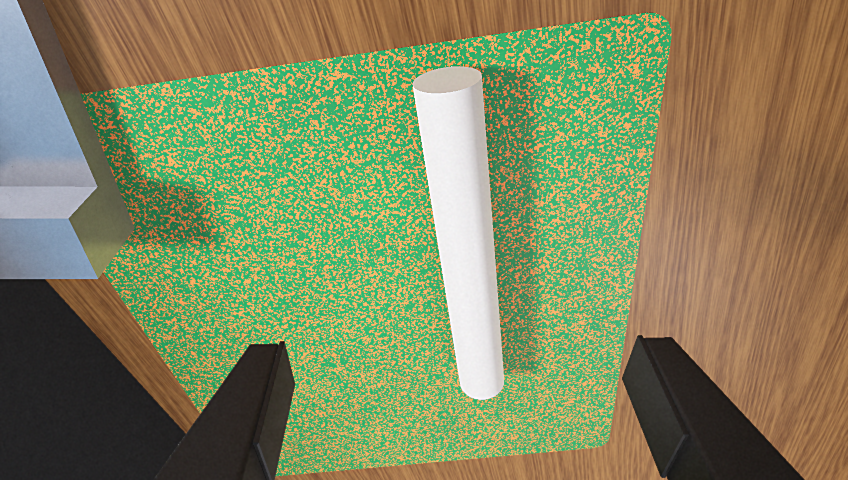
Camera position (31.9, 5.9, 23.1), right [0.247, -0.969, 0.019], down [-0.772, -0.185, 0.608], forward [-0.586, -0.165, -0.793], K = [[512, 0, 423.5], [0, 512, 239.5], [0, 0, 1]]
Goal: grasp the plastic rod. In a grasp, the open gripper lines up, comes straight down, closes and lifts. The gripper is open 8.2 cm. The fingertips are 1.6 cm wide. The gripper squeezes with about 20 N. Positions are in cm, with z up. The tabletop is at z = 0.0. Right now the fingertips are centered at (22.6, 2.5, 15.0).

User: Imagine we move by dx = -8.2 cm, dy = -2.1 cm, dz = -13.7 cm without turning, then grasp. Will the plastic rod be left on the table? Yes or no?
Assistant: No

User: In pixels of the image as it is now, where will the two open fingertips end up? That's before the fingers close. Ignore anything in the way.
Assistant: (361, 263) and (508, 261)

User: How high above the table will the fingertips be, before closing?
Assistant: 1.3 cm

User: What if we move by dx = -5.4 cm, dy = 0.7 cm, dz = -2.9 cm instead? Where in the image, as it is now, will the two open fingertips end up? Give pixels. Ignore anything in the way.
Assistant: (270, 393) and (507, 389)

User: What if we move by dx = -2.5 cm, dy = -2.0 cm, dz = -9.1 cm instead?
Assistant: (374, 232) and (570, 230)
